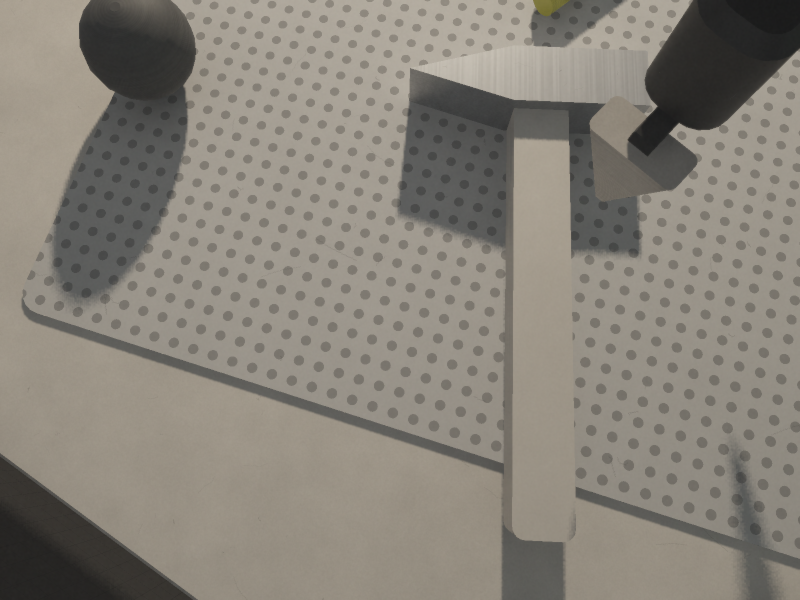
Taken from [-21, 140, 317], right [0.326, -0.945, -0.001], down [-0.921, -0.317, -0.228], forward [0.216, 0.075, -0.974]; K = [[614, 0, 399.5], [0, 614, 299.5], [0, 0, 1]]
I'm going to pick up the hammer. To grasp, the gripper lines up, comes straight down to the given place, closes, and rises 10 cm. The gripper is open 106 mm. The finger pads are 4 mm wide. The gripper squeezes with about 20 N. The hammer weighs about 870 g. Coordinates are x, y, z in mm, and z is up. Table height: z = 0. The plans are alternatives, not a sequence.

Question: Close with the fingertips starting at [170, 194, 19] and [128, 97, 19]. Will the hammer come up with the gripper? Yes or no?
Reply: No

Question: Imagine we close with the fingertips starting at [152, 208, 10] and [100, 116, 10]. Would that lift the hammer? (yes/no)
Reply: no
